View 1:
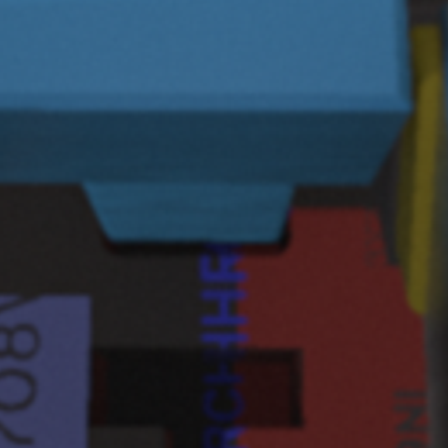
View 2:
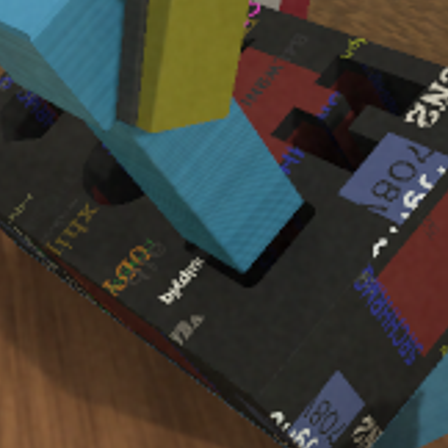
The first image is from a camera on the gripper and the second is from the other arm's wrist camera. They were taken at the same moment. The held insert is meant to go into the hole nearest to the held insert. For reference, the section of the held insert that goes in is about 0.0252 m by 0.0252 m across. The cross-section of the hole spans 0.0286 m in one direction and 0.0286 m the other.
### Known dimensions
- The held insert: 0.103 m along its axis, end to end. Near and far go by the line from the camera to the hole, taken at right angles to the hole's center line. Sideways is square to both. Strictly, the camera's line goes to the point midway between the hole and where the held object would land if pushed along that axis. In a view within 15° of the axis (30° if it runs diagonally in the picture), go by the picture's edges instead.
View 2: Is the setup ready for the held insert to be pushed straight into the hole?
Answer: Yes. It's lined up and straight, so slide it straight in.

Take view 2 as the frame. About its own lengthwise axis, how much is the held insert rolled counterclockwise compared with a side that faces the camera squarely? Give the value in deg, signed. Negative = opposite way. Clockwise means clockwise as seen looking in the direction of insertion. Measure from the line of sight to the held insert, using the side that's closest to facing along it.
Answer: 18

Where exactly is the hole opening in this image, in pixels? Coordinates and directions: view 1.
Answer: [196, 160]

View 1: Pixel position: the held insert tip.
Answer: [193, 153]

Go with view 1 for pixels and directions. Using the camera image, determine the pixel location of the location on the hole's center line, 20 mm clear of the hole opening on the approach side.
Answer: [194, 131]

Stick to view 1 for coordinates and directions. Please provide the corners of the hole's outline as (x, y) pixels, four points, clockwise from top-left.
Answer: [105, 68], [288, 69], [292, 257], [99, 256]

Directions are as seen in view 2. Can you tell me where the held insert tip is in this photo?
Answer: [240, 218]

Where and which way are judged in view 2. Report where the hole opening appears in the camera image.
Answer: [247, 228]

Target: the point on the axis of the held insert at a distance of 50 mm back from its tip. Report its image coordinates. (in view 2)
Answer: [155, 107]

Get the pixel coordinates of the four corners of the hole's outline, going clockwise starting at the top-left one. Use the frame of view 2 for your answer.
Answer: [244, 170], [320, 208], [251, 291], [179, 247]

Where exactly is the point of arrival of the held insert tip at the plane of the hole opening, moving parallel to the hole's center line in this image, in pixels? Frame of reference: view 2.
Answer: [248, 228]

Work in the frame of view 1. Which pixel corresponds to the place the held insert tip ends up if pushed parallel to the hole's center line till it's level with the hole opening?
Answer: [194, 160]
